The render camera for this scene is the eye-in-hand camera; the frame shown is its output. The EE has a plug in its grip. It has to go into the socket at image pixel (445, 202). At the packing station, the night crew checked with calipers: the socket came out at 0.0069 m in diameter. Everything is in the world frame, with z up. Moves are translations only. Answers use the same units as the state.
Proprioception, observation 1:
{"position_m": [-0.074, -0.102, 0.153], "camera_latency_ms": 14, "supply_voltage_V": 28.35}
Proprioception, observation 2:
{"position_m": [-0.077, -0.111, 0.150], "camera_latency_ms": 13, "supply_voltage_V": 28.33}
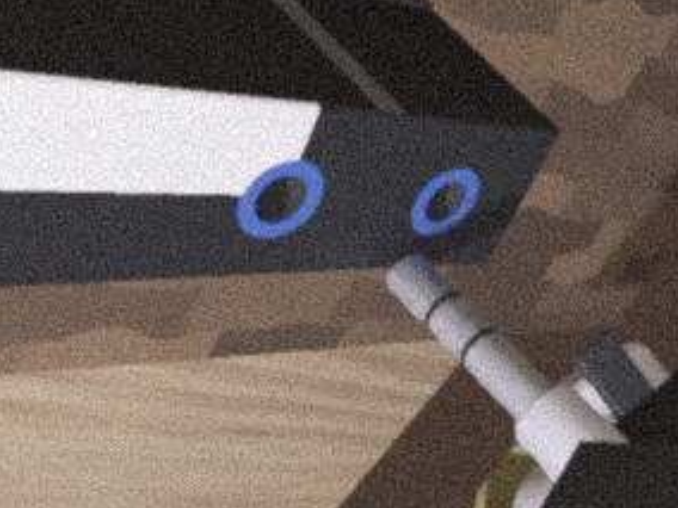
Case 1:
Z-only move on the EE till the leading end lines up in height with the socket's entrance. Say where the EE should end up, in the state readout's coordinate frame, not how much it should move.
[-0.077, -0.111, 0.149]
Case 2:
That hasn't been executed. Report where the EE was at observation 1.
[-0.074, -0.102, 0.153]
